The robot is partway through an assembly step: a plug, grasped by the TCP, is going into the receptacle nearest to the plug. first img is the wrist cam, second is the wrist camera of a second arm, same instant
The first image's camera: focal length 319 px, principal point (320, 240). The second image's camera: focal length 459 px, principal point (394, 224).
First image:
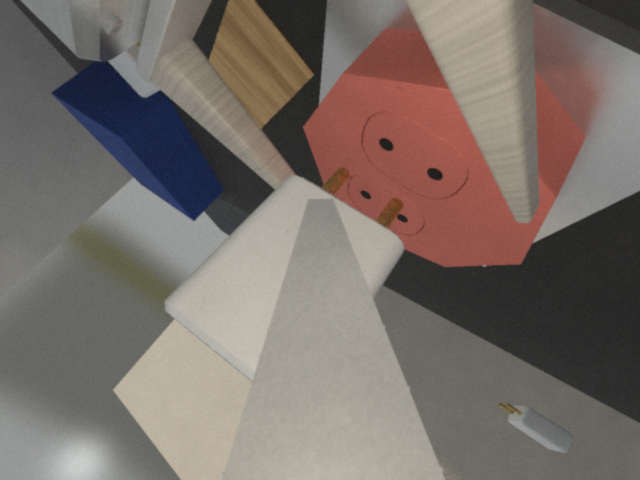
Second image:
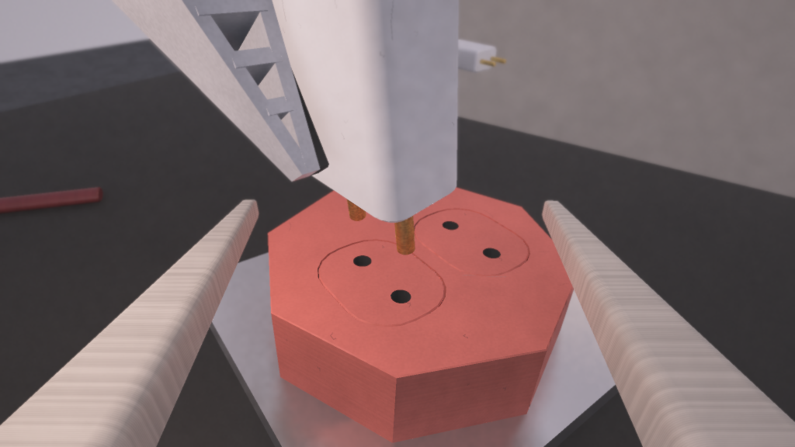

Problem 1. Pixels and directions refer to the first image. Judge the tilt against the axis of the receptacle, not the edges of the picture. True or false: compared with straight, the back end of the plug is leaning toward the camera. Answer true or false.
true

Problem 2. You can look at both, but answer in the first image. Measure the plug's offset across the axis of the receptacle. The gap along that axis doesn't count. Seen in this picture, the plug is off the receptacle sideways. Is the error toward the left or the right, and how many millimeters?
Toward the left, 5 mm

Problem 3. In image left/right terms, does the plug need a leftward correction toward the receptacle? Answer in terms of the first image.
No

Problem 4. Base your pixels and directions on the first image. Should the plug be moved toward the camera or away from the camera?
away from the camera

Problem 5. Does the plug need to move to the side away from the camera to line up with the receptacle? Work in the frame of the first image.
Yes

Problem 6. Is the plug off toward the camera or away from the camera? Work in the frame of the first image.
toward the camera

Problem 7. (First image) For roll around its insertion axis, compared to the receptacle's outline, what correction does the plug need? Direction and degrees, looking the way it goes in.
Clockwise 4°
